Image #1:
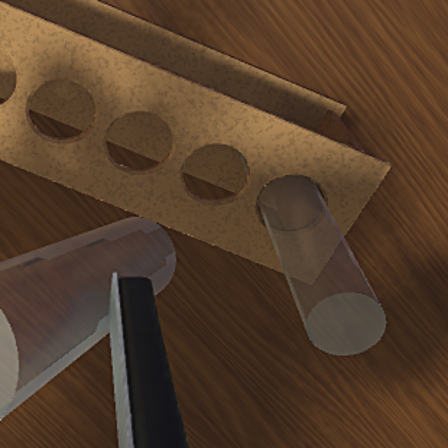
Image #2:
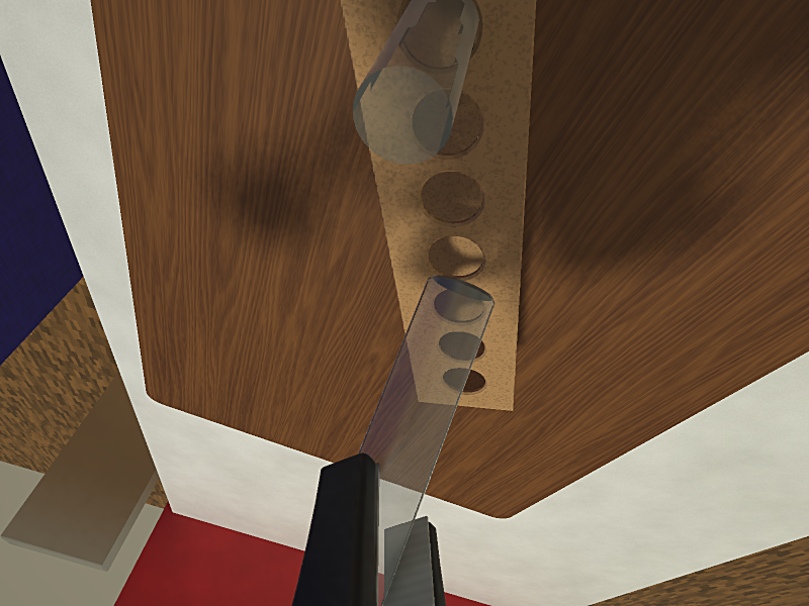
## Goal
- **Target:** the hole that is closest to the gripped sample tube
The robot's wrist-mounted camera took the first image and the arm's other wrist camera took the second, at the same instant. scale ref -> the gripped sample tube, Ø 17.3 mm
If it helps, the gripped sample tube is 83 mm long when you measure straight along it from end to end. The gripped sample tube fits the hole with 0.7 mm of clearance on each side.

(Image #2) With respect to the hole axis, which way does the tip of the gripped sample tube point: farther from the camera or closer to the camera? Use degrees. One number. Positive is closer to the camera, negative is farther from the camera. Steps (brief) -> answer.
If it were straight, the gripped sample tube would be seen about 45° from end-on
It's seen about 77° from end-on
Its rear end leans 77 - 45 = 32° farther from the camera, so its tip points closer to the camera
Final answer: 32

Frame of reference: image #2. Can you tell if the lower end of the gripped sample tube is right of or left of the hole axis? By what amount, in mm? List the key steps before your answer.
Tip at (462, 288), hole at (450, 200)
Gap along the axis ≈ 38.9 mm
Pushed straight in, it lands at (475, 197)
Its miss has a component of 24.0 px right
Scale that way ≈ 3.35 px/mm
Offset = 24.0 / 3.35 = 7.2 mm
Final answer: right, 7.2 mm

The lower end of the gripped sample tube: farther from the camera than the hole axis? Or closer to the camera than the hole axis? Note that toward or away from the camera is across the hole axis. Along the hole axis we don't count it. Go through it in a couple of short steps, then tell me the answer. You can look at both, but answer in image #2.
Image #2: tip at (462, 288), hole at (450, 200)
Image #1: tip at (139, 255), hole at (139, 143)
Let g be the gap along the axis, d the offset away from image #2's camera, and s the offset to the right in image #2
s ≈ 7.2 mm
In image #2 it looks 20.0 mm out along the axis: 0.57 g + 0.82 d - 0.03 s = 20.0
In image #1 it looks 25.1 mm out along the axis: 0.49 g - 0.58 d + 0.65 s = 25.1
Solving: g = 38.9 mm, d = -2.4 mm
Final answer: closer

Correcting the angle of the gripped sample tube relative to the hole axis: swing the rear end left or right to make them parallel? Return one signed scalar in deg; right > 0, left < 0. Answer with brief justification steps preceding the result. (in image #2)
Tip at (462, 288)
50 mm back along its center line: (384, 488)
If it were straight, that would be at (431, 489)
The difference has a component of 46.7 px left
At about 5.02 px/mm, that's 46.7 / 5.02 = 9.3 mm
Its rear end leans asin(9.3 / 50) = 11° that way, so its tip points right
Final answer: 11
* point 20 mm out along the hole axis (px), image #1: (144, 182)
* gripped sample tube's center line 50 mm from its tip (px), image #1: (56, 301)
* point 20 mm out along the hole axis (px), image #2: (442, 241)
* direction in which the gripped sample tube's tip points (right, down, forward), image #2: [0.37, -0.92, 0.15]
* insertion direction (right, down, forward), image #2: [0.20, -0.71, 0.67]
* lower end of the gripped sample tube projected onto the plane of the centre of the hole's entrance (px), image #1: (131, 166)

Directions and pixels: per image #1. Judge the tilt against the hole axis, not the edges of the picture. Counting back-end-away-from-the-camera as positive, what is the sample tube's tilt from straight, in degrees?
-30 degrees

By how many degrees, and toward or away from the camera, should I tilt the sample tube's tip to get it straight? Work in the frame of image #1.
30 degrees, toward the camera.
